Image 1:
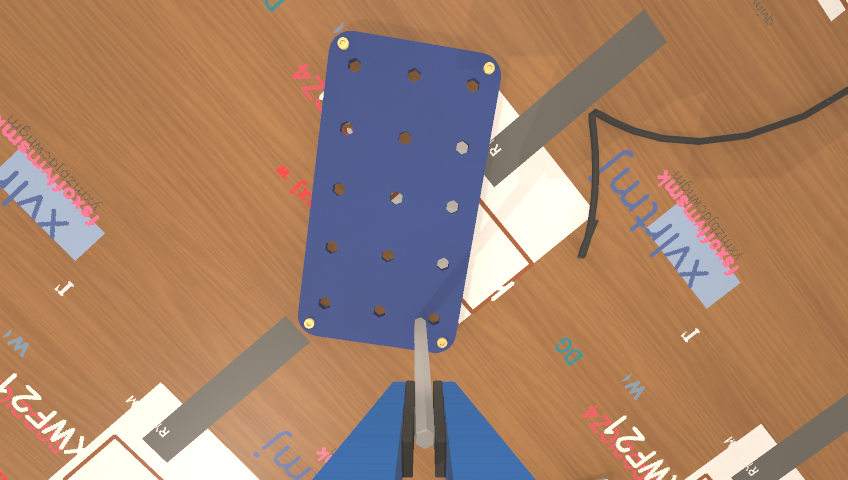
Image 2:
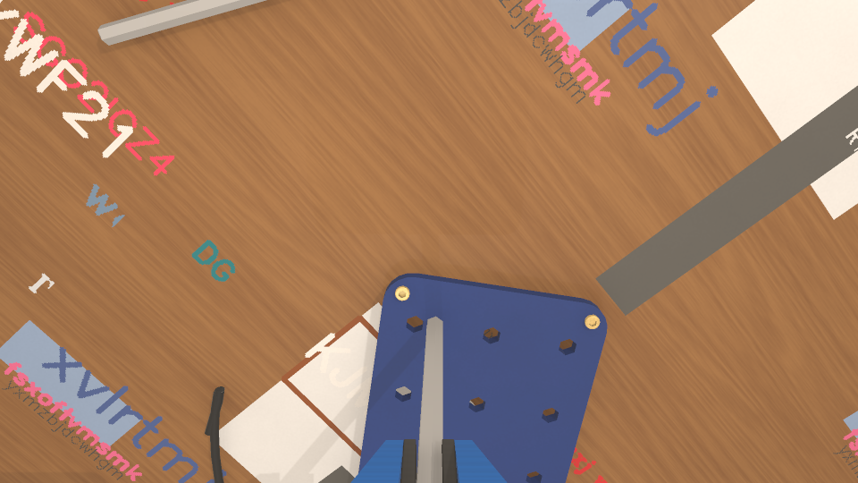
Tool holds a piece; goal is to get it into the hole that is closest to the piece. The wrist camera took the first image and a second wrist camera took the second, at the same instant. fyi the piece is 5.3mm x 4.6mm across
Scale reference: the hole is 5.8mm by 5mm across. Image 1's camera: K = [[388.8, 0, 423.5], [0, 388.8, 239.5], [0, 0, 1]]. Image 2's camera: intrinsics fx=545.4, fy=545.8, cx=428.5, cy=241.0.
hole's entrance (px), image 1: (434, 319)
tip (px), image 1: (419, 322)
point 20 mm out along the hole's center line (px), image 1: (436, 337)
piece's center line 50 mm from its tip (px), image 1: (422, 380)
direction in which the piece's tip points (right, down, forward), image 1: [-0.03, -0.14, 0.99]
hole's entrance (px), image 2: (414, 324)
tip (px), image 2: (434, 323)
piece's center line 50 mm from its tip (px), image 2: (431, 423)
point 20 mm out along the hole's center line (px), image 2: (411, 356)
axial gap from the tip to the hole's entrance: 1.7 mm
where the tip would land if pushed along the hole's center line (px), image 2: (434, 321)
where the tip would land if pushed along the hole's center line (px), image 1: (419, 321)
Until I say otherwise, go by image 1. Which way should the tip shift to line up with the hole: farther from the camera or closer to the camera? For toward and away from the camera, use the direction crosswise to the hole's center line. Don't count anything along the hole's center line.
closer
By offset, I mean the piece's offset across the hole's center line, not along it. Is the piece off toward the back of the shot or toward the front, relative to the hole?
Toward the back
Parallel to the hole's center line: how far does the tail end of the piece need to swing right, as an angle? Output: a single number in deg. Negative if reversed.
-1
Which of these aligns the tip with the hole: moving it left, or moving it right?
right
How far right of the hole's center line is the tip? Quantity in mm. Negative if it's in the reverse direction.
-6.2
